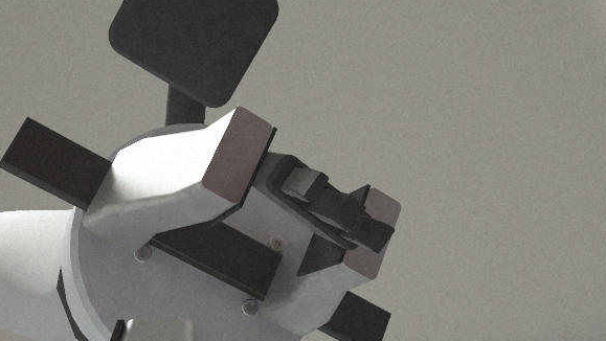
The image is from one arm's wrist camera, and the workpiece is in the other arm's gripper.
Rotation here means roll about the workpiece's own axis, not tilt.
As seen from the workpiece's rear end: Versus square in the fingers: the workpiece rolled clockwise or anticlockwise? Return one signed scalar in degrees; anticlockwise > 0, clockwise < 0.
+7
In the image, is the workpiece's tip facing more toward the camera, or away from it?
toward
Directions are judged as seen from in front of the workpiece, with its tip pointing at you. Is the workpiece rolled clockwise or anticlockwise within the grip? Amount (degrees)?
7° clockwise
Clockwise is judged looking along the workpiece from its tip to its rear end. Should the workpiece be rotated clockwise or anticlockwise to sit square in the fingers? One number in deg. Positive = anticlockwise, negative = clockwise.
+7
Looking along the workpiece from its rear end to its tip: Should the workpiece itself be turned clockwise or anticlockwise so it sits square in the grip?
clockwise
